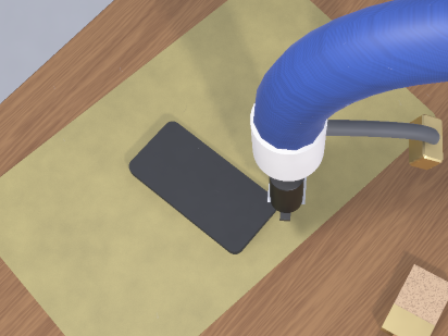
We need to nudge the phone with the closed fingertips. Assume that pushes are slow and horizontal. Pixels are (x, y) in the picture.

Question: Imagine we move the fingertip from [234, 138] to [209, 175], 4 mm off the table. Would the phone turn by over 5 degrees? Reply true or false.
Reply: false
